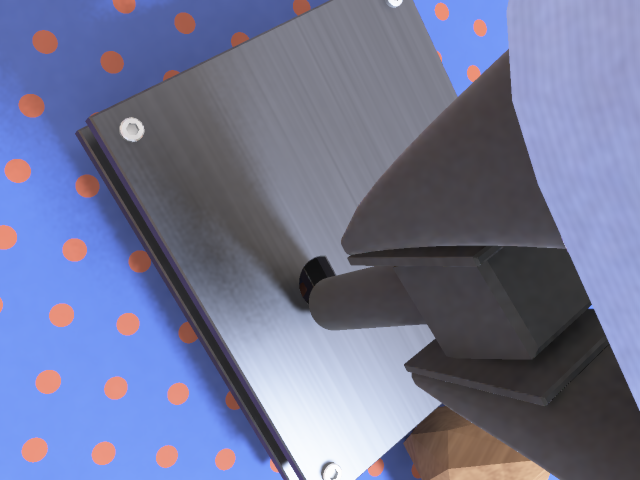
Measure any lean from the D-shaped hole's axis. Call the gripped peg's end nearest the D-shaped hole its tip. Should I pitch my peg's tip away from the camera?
No.
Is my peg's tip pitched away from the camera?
Yes.
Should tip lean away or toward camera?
toward
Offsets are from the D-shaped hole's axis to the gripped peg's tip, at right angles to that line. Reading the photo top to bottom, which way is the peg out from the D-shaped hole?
Toward the bottom
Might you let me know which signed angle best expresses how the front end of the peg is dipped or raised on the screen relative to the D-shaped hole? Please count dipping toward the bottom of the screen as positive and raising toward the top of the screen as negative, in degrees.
+7°
